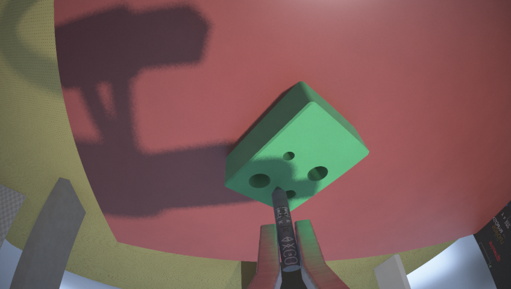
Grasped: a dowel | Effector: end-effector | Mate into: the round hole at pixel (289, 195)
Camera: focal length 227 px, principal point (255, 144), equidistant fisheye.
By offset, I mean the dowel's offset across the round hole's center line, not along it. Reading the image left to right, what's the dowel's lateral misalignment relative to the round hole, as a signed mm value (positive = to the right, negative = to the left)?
-6.2 mm
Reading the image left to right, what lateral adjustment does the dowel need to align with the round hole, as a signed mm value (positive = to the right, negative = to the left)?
+6.2 mm
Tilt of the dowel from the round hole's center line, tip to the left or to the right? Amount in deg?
Left, 1°
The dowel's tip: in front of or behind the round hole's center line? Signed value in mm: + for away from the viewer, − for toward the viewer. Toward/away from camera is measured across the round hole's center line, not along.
-12.0
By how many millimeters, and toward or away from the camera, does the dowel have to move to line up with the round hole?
12.0 mm away from the camera.
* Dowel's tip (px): (277, 187)
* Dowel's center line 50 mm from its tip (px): (291, 266)
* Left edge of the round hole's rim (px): (282, 196)
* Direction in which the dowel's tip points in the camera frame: [-0.07, -0.64, 0.77]
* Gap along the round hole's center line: 1.5 mm
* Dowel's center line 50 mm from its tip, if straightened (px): (289, 267)
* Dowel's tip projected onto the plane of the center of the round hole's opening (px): (277, 185)
